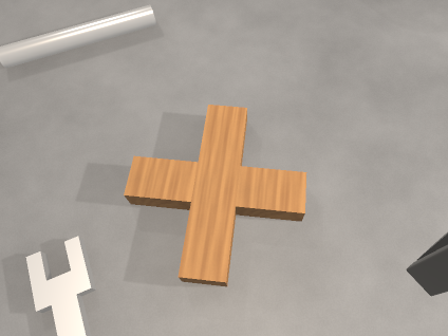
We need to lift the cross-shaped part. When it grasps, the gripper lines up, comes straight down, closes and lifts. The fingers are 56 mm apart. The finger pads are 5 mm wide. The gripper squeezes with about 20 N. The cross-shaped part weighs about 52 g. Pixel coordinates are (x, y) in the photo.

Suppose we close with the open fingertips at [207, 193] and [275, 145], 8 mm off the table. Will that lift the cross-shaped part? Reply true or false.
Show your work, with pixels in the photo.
Way in: a finger hits the cross-shaped part at [205, 193].
Answer: false
